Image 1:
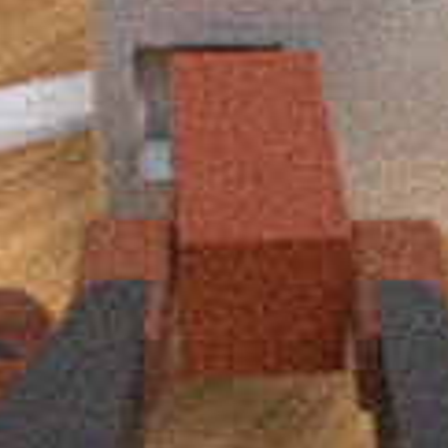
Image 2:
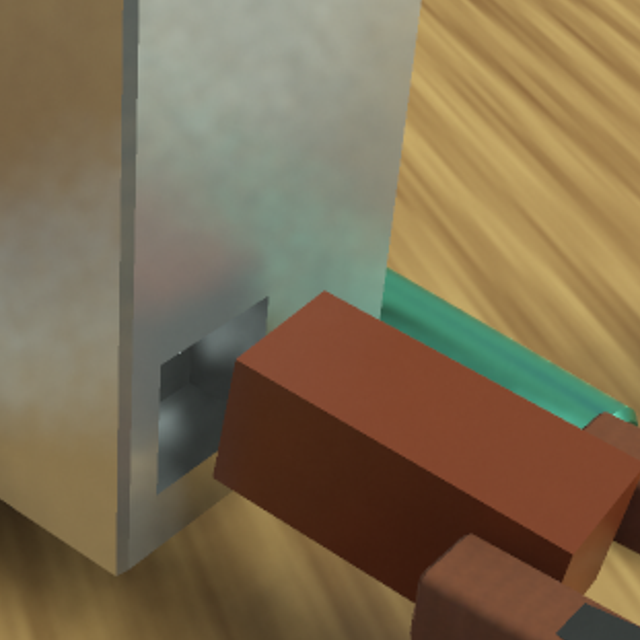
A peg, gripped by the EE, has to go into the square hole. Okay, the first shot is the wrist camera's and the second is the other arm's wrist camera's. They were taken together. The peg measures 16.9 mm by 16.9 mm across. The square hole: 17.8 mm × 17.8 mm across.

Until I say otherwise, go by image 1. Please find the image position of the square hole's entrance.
(208, 112)

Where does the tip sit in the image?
(241, 114)

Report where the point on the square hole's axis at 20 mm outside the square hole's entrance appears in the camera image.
(202, 185)

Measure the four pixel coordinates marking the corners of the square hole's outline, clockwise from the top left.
(133, 44), (280, 43), (281, 177), (138, 178)

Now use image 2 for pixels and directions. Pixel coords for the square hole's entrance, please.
(212, 395)

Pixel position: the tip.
(268, 383)

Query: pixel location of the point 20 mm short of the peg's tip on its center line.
(424, 474)

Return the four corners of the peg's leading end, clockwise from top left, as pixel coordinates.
(235, 359), (324, 290), (297, 405), (212, 477)

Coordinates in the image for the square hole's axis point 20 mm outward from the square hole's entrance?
(360, 477)

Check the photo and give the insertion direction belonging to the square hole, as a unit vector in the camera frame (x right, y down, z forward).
[-0.75, -0.40, 0.52]

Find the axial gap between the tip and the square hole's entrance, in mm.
4.4

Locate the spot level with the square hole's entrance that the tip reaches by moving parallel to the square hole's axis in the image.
(237, 366)

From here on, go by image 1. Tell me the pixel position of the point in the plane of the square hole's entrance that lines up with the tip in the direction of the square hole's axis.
(242, 99)

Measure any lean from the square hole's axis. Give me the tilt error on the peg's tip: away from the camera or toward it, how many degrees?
Toward the camera, 6°

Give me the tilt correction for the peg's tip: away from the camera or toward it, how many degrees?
Away from the camera, 6°

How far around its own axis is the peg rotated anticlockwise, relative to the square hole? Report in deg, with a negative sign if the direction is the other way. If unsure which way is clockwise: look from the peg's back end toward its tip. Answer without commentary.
-1

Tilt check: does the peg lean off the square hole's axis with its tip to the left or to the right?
left

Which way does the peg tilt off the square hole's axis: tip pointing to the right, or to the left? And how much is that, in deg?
5 degrees left

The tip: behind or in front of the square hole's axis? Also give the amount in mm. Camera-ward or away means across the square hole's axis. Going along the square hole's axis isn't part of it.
2.0 mm in front
